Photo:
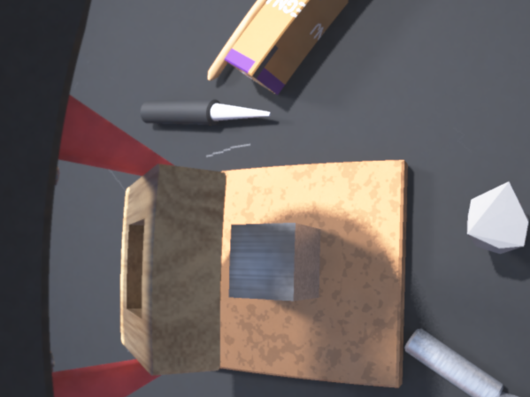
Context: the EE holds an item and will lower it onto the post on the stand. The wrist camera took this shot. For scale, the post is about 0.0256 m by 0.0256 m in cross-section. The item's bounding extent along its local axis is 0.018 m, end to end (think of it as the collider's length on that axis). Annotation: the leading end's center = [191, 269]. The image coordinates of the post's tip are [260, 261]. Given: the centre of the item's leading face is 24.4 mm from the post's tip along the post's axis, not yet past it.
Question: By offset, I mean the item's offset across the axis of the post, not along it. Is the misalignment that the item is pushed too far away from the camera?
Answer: Yes
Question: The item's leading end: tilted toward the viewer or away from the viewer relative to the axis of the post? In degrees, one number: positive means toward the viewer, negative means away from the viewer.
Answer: 33.9
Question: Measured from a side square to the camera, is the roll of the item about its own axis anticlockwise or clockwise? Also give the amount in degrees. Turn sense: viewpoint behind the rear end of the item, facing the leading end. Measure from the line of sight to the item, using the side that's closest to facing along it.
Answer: clockwise, 1.1 degrees
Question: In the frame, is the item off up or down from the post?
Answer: down
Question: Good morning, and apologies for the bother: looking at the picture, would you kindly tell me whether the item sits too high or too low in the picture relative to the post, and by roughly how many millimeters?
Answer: Too low, by 3 mm
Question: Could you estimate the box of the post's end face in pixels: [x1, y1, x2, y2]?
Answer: [228, 222, 295, 300]
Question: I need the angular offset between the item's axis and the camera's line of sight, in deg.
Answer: 72.5 degrees
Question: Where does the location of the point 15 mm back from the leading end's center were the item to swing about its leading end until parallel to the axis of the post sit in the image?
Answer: [159, 268]
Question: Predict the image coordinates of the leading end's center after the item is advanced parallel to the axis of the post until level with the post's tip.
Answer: [234, 270]
